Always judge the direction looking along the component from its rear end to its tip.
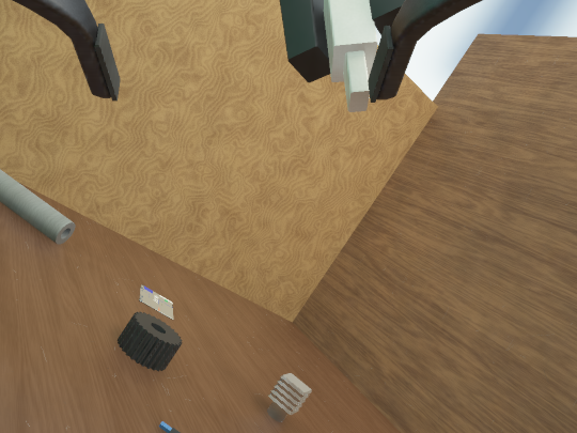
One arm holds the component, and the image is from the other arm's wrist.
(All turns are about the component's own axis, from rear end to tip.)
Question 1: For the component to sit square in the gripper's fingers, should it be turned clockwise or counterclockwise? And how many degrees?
28 degrees clockwise
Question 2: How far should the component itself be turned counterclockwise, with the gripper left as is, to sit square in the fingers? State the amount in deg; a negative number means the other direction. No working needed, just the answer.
-28
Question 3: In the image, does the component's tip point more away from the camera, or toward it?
toward
